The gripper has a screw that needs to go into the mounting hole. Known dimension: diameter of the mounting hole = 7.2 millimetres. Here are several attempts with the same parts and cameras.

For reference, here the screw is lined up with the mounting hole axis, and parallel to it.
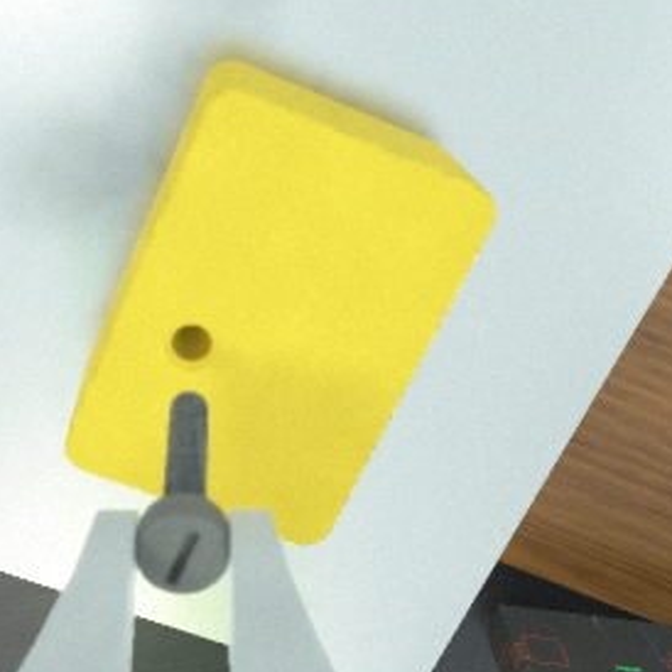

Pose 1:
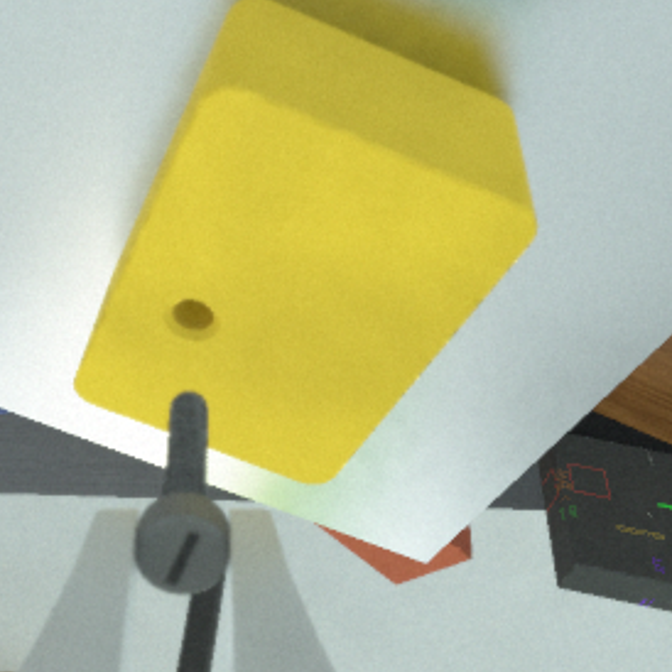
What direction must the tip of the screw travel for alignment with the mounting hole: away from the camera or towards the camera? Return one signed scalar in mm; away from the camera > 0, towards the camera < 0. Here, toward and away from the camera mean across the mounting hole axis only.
-1.4
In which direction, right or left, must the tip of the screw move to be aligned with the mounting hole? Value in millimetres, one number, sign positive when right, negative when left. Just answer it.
-2.8
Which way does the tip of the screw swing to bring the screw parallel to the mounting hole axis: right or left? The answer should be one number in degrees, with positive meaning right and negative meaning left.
5

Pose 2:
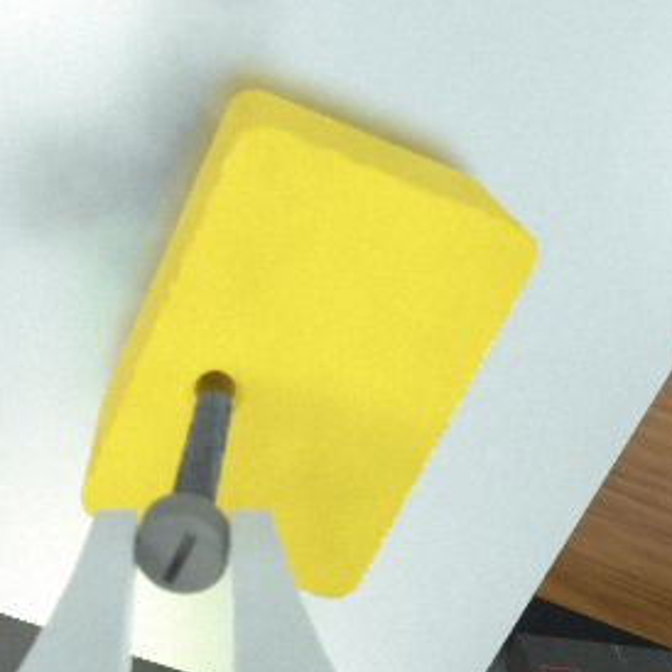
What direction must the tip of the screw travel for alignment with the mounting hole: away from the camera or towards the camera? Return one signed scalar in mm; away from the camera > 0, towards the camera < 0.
3.9
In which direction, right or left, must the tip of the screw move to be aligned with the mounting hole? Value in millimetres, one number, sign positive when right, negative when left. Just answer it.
0.2
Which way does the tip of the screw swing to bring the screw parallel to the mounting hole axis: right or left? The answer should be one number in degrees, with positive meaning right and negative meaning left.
-7

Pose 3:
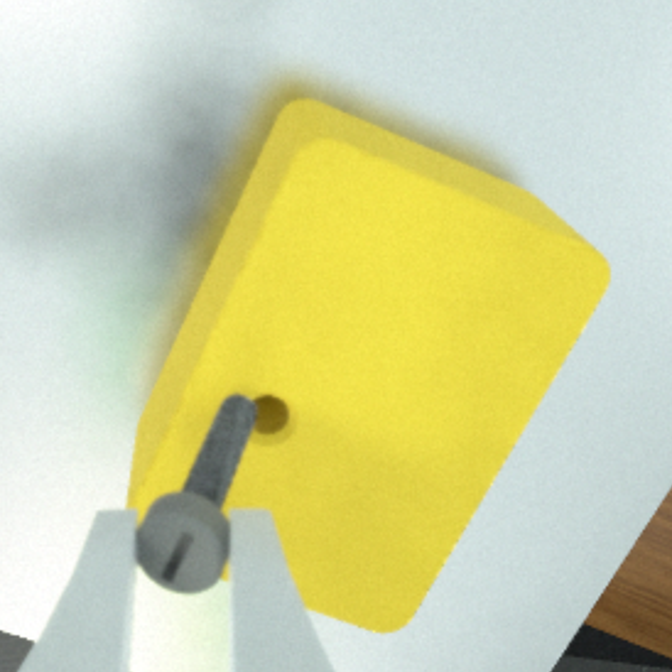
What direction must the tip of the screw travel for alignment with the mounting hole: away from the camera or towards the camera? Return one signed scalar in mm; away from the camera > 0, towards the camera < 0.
4.2
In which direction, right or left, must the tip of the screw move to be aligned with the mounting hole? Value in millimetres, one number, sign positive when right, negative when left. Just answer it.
4.3
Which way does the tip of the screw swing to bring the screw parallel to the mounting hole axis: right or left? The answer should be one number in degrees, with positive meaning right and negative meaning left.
-14

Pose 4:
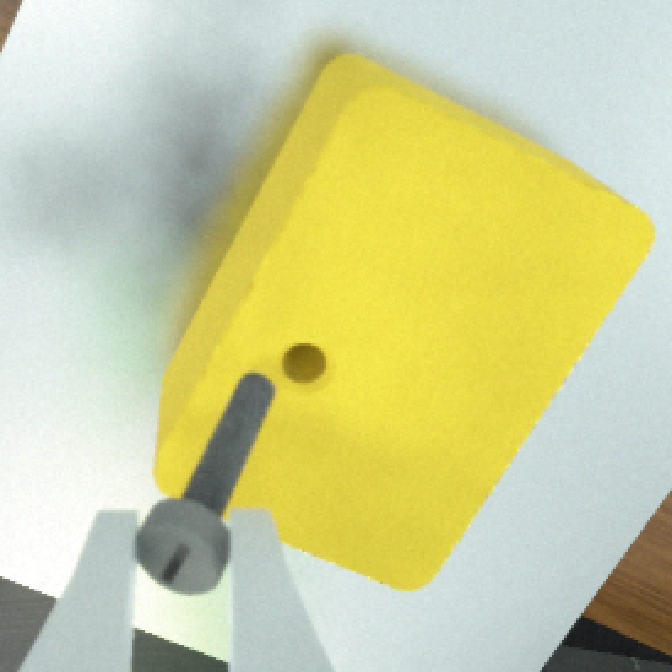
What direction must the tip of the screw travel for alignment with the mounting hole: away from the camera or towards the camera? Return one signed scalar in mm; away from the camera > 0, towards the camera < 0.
1.6
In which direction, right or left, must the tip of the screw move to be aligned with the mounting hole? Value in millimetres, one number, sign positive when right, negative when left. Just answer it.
7.7
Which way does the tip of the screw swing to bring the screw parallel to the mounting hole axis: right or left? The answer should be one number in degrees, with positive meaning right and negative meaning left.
-21

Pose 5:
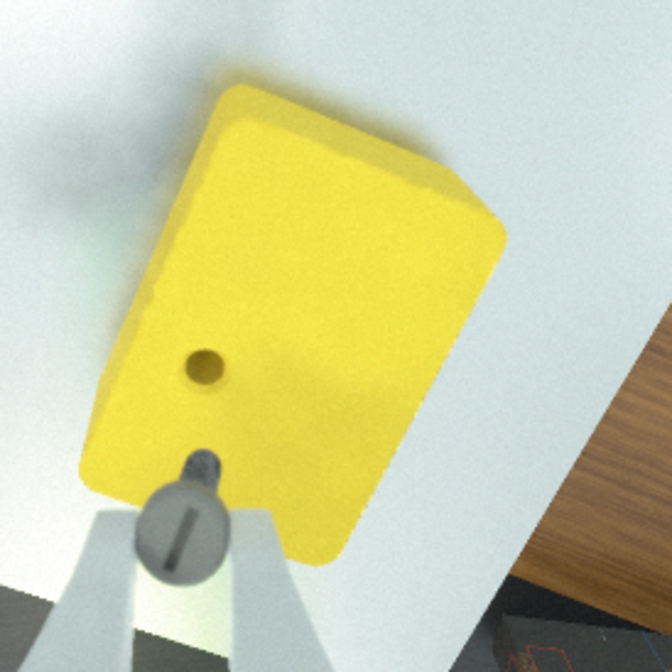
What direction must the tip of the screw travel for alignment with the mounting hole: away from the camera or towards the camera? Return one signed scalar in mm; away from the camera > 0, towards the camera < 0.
-4.7
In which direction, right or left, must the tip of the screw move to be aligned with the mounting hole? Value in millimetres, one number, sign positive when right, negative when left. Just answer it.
0.0
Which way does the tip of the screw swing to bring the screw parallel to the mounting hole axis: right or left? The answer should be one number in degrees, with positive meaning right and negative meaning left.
-4

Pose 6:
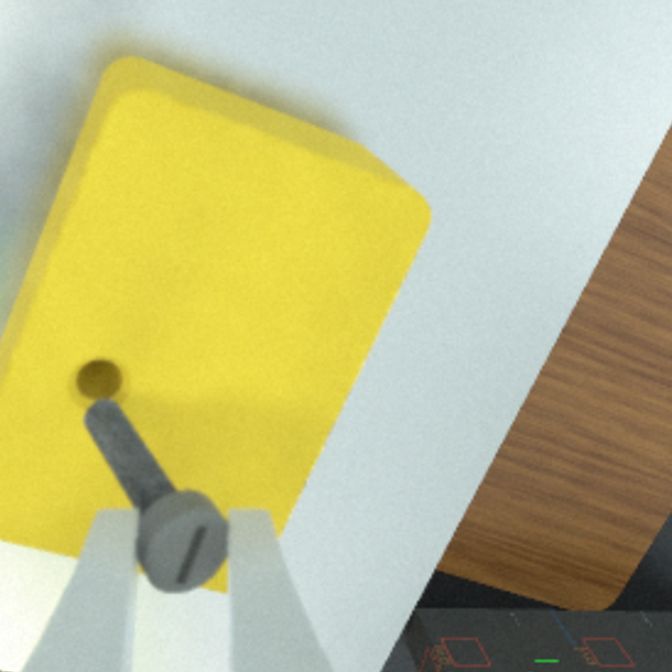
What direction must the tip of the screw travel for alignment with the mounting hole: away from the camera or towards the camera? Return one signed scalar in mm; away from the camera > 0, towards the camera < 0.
-3.4
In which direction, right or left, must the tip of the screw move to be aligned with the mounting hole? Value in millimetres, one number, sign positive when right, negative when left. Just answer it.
-0.2
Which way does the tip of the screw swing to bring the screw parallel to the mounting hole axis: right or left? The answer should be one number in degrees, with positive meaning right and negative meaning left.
17

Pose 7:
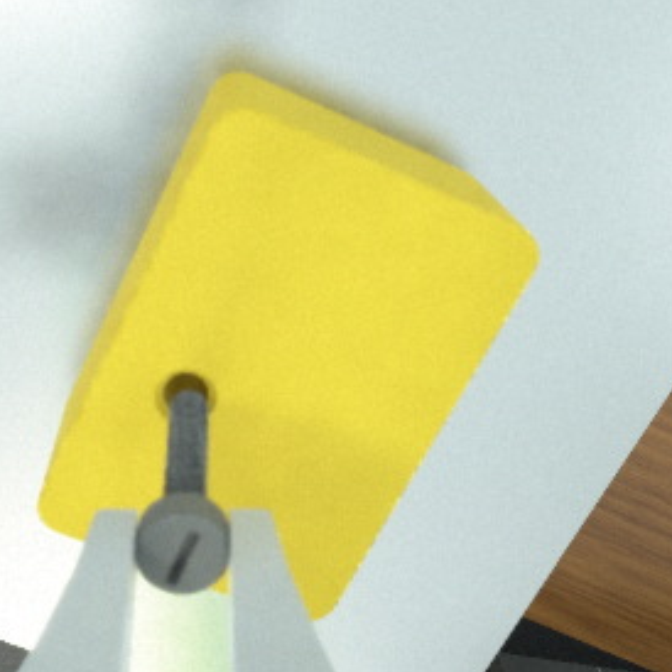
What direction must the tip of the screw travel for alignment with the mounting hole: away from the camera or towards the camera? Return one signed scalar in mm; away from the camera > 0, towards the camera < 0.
-1.5
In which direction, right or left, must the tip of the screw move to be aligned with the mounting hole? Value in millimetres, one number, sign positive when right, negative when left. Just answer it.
-0.6
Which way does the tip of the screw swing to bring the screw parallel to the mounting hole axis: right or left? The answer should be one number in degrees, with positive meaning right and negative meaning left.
0
